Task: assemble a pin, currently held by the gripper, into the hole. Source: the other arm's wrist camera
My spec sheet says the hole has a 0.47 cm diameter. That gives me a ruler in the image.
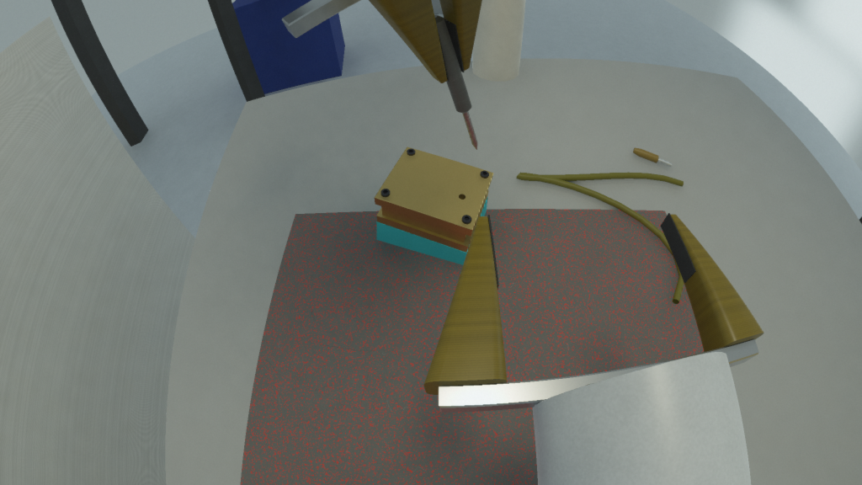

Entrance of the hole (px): (462, 196)
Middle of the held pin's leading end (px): (476, 149)
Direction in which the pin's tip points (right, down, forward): [0.31, 0.51, 0.80]
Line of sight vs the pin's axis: 48°
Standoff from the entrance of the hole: 42 mm
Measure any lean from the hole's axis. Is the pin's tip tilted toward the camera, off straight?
No.
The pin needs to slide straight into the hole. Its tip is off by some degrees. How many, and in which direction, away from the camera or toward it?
5 degrees, away from the camera.
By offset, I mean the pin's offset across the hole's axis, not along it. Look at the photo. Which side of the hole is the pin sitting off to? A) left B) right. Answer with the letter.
B
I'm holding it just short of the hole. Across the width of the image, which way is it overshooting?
To the right.
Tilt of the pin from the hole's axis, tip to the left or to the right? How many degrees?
Right, 20°
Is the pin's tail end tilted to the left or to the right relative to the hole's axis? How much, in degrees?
Left, 20°
